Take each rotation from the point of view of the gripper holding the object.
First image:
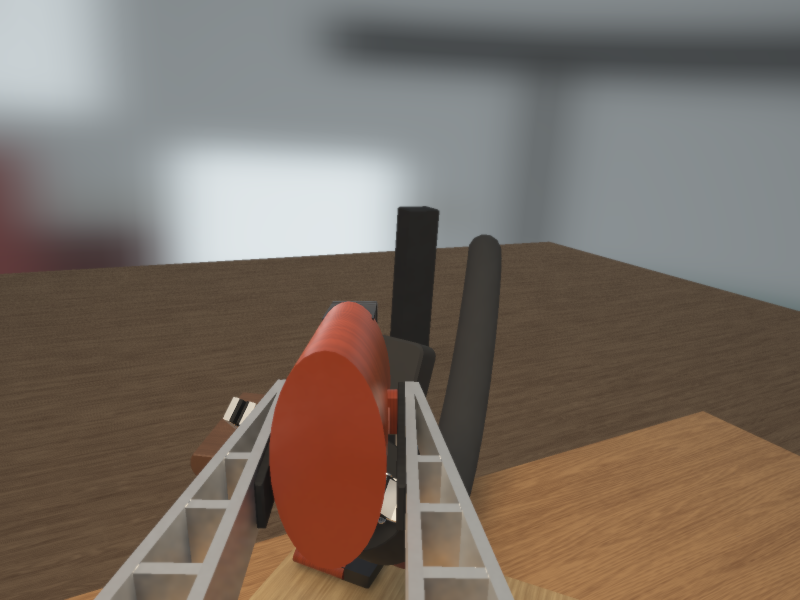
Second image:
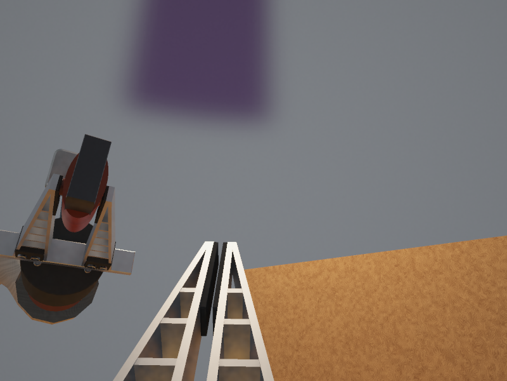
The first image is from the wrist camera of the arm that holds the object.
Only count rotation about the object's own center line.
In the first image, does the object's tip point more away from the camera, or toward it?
away

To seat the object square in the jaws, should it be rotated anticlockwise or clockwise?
clockwise

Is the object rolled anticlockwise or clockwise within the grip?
anticlockwise
